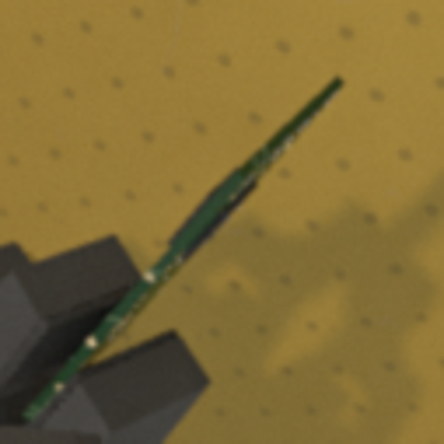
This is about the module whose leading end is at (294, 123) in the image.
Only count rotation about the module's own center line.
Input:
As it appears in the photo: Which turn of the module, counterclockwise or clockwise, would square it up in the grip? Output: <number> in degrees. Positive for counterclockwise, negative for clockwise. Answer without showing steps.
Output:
-17

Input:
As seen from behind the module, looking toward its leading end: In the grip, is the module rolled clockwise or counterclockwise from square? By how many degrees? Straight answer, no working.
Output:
Clockwise, 17 deg

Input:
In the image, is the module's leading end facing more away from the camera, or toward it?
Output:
Toward
